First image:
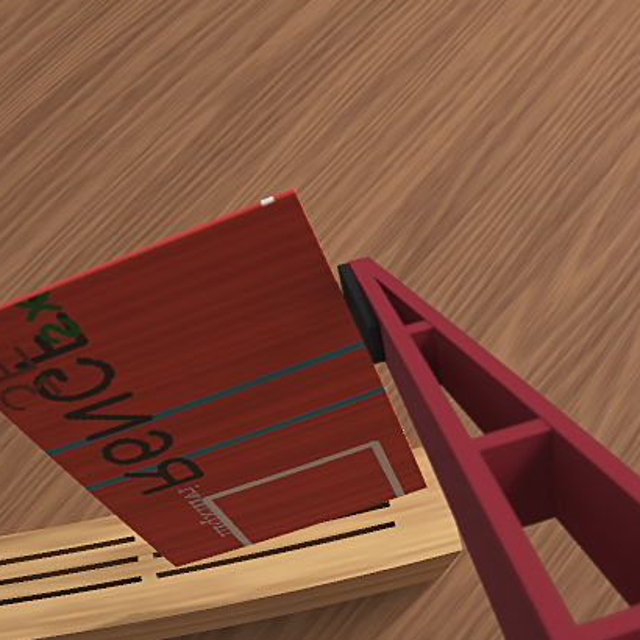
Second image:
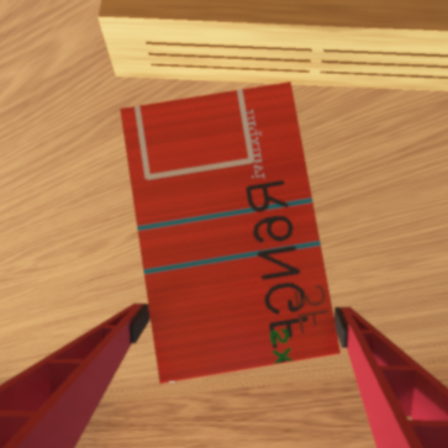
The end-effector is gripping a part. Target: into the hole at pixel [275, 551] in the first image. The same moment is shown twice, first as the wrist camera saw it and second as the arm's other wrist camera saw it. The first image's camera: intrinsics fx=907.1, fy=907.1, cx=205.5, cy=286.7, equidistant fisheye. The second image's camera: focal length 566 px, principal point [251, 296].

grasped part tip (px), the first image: [298, 528]
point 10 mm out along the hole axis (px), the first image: [273, 543]
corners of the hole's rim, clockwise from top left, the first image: [160, 572], [389, 522], [391, 527], [161, 577]
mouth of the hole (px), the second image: [228, 46]
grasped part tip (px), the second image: [205, 95]
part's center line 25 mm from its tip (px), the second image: [218, 171]
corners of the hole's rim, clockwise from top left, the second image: [148, 41], [309, 48], [309, 51], [149, 44]
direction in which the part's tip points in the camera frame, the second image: [-0.16, -0.98, 0.12]
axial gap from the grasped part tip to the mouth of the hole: 20.2 mm
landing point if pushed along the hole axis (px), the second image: [211, 45]
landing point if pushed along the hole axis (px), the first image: [301, 546]

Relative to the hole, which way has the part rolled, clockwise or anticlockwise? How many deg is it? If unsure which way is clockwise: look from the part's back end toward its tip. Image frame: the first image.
anticlockwise, 1°

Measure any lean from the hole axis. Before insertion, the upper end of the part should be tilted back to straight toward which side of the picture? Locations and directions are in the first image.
Right

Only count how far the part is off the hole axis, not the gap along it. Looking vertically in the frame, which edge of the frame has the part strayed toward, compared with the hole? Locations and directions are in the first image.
The top edge

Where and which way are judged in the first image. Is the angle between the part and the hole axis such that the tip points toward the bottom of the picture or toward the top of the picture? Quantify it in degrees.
down, 12°

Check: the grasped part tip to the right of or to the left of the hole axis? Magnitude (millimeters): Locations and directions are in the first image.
right, 5.8 mm

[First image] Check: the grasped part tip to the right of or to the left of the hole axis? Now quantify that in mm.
right, 5.8 mm
